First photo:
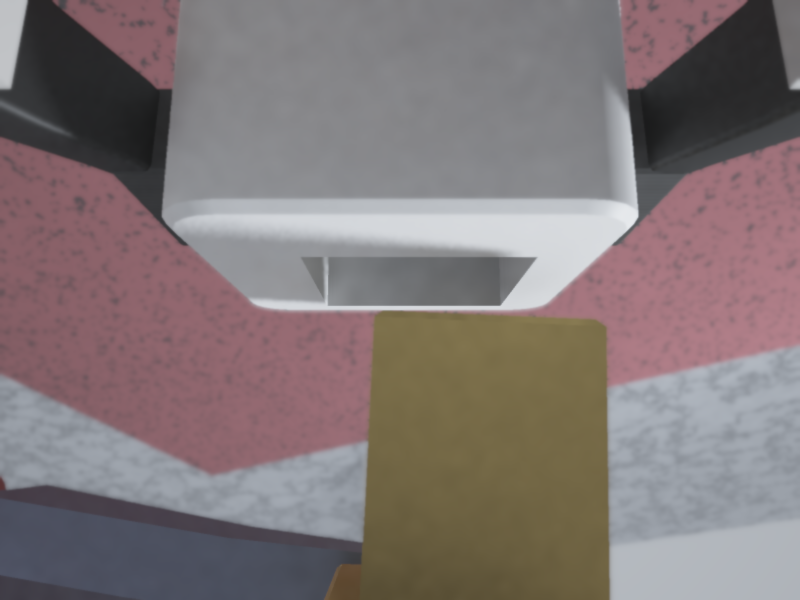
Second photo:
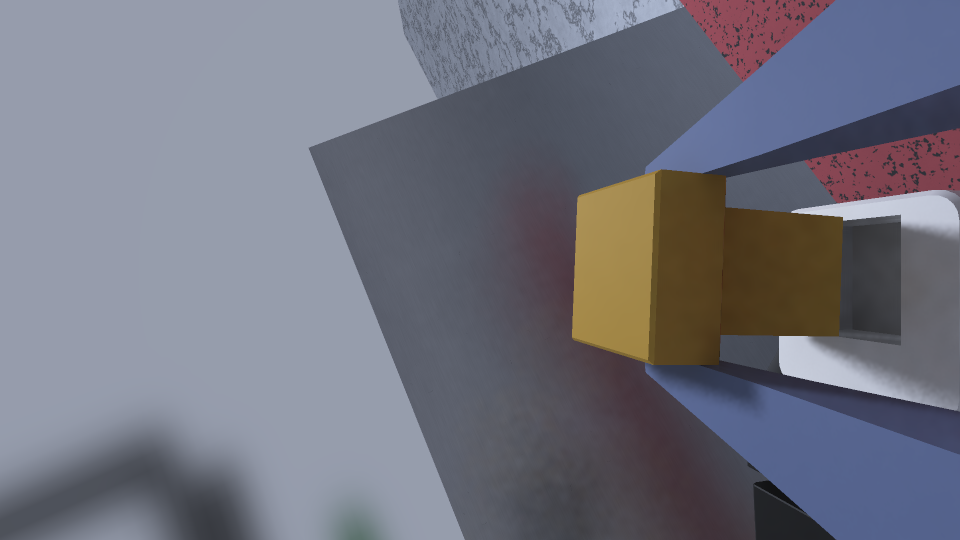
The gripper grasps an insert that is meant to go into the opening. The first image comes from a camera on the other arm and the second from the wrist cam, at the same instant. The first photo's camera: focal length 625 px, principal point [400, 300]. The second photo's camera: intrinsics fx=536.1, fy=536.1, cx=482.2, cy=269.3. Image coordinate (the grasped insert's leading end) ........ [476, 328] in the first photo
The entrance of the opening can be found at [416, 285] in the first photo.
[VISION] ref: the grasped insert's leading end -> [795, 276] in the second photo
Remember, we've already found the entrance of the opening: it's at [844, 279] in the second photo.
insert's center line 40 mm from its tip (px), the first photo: [470, 580]
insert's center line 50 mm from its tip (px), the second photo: [650, 269]
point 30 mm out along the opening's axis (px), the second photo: [753, 279]
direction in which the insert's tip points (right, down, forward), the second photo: [0.97, 0.04, 0.25]
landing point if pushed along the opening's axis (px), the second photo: [816, 276]
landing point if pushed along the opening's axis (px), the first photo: [475, 286]

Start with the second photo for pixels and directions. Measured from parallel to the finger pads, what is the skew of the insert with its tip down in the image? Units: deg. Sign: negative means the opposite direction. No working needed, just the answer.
2

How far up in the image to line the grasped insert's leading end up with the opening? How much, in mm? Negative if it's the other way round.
-1

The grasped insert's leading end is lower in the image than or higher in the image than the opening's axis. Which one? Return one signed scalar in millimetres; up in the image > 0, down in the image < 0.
1

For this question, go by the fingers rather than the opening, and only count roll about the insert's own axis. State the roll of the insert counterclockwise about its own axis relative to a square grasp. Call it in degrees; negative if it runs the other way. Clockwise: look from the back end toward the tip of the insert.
0

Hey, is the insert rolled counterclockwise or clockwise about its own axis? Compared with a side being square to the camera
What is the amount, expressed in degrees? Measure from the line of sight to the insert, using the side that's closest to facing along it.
counterclockwise, 2 deg

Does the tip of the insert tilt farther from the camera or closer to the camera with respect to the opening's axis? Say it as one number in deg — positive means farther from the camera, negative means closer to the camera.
3

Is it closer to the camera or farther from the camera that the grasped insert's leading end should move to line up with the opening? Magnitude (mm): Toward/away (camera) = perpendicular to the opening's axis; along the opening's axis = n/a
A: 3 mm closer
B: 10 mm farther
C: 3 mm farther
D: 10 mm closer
D

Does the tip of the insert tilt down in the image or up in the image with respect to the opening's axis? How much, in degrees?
down, 2 deg

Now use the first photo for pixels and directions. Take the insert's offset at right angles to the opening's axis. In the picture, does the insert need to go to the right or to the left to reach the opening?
It needs to go to the left.

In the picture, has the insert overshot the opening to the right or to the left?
It has overshot to the right.
